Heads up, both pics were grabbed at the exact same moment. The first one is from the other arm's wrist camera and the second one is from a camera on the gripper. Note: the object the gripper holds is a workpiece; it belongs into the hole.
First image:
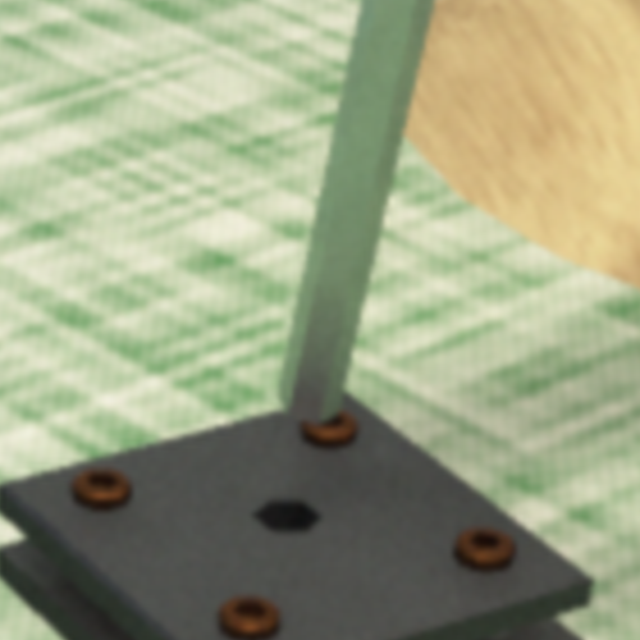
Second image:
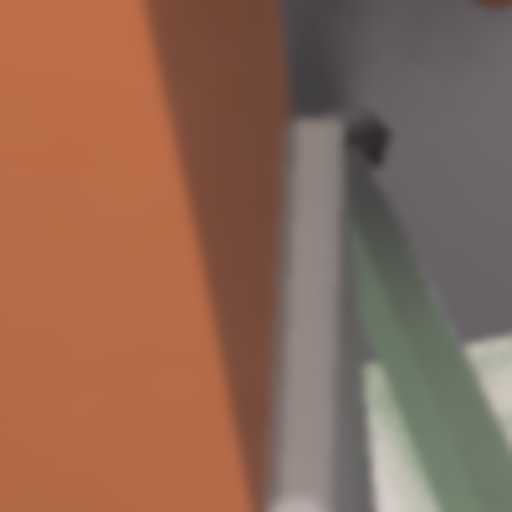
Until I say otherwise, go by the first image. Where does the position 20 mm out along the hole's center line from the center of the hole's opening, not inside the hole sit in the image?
[305, 253]
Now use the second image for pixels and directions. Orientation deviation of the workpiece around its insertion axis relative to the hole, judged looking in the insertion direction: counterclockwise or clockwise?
clockwise
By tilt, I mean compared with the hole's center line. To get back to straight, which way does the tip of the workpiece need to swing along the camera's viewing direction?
Toward the camera
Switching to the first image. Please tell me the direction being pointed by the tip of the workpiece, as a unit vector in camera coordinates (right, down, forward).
[-0.14, 0.64, 0.75]
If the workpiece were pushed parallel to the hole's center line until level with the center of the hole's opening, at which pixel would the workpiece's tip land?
[299, 512]
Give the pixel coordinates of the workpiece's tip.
[307, 406]
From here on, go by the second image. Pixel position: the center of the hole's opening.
[353, 141]
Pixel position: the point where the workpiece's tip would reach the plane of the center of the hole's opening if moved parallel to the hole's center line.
[347, 125]
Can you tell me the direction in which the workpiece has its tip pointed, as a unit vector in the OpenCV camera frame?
[-0.21, -0.52, 0.83]
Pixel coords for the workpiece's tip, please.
[341, 176]
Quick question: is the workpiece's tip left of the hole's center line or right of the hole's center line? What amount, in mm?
0 mm
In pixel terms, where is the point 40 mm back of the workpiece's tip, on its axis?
[472, 468]
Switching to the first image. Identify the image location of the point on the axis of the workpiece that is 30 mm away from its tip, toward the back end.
[392, 23]
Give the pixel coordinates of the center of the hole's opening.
[287, 516]
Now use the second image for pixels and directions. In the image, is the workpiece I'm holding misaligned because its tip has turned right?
No
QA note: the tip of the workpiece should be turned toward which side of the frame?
Right
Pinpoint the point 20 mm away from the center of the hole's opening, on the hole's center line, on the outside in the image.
[336, 274]
